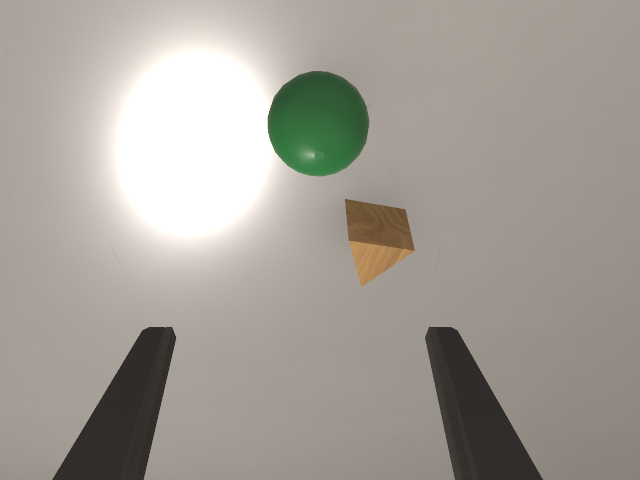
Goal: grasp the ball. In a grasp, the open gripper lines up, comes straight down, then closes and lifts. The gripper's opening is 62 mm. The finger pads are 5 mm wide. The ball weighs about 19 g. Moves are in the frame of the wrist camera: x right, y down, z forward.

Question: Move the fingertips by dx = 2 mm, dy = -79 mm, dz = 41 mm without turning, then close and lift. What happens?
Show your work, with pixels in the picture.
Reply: Open fingertips: (221, 71) and (404, 75)
Their height above the table: 26 mm
Way in: clear.
Between the pads: nothing. They close 3 mm to the side of it.
Answer: The fingers miss it, and close on air.
